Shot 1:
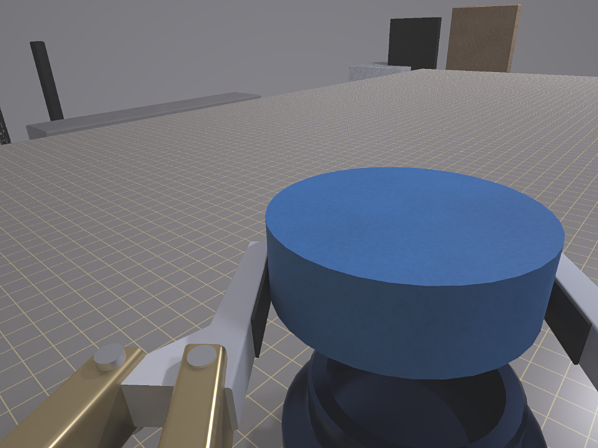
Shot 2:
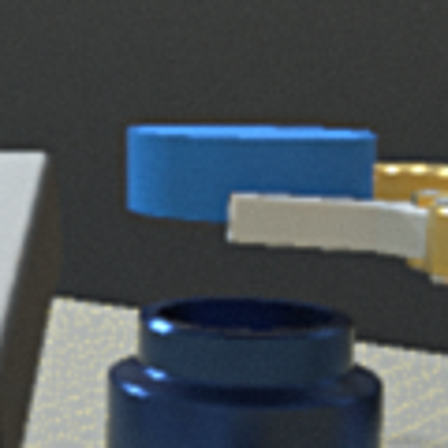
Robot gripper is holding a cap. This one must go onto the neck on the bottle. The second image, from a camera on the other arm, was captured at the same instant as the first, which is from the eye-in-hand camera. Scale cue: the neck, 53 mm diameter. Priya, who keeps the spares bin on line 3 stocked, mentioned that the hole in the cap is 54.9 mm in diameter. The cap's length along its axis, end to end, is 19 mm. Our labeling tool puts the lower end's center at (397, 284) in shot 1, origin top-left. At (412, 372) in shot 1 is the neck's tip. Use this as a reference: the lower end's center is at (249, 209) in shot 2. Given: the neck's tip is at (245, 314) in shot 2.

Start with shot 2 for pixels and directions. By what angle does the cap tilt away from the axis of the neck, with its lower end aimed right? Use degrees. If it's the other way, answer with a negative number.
0
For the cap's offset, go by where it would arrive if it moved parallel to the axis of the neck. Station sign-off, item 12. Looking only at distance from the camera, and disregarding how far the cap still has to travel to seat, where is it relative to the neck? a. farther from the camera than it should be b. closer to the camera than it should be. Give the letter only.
b
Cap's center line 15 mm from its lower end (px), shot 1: (403, 224)
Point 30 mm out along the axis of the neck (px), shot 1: (423, 270)
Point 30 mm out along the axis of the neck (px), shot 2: (247, 191)
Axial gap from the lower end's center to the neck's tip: 26.1 mm
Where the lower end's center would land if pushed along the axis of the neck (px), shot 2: (247, 318)
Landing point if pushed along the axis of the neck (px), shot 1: (390, 371)
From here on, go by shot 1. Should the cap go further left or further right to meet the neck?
right
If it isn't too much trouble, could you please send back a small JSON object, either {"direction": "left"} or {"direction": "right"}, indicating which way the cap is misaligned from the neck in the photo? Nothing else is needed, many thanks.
{"direction": "left"}
